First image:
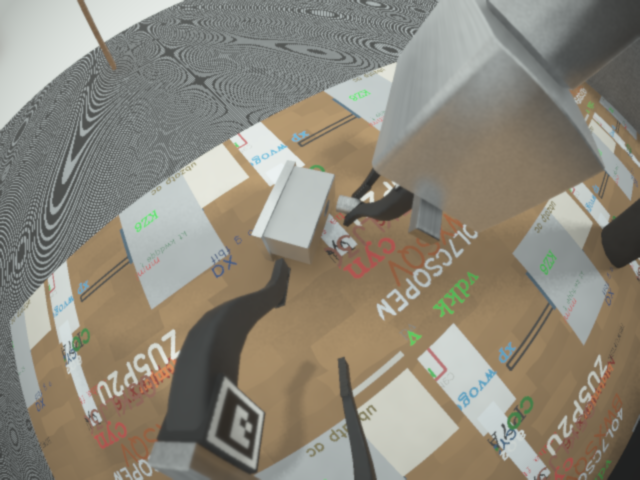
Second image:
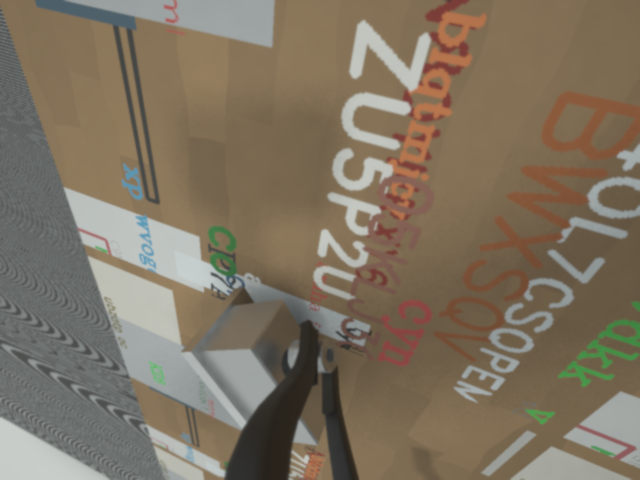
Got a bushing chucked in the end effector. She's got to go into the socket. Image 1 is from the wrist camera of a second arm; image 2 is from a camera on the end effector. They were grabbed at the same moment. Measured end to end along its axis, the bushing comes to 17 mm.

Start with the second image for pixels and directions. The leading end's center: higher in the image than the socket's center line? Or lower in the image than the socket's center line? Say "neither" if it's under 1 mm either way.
Higher
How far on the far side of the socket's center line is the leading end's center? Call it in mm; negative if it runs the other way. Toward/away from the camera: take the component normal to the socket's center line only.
-5.4
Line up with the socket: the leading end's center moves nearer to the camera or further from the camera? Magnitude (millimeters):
Further, 5.4 mm
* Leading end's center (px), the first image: (338, 203)
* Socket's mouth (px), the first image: (326, 208)
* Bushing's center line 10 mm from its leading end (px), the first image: (351, 206)
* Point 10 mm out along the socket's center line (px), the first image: (339, 211)
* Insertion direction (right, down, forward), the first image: [-0.95, -0.25, 0.17]
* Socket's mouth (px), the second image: (291, 363)
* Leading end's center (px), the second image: (297, 356)
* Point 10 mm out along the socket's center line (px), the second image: (309, 362)
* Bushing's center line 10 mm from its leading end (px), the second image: (316, 355)
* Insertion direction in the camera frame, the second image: [-0.84, 0.20, 0.51]
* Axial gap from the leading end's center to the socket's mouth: 7.4 mm
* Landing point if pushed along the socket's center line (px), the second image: (283, 356)
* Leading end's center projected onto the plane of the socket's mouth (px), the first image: (329, 201)
